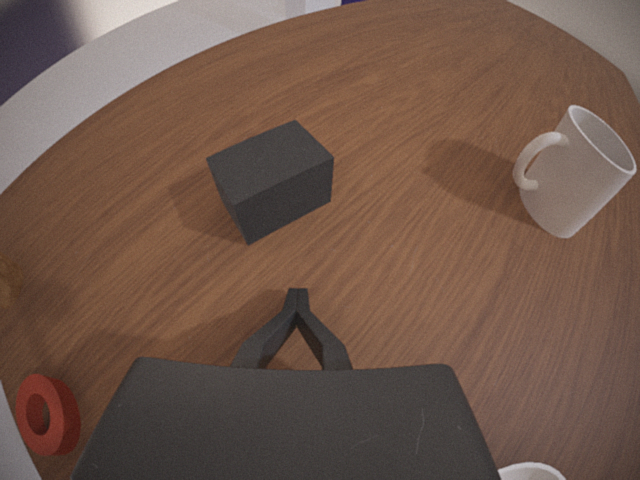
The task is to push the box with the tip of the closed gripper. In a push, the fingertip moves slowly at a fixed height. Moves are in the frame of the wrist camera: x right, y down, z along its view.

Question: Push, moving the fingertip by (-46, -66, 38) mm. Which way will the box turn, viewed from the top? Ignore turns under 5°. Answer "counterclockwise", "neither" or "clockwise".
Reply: clockwise

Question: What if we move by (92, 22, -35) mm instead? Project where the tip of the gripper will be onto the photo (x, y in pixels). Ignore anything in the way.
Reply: (460, 343)
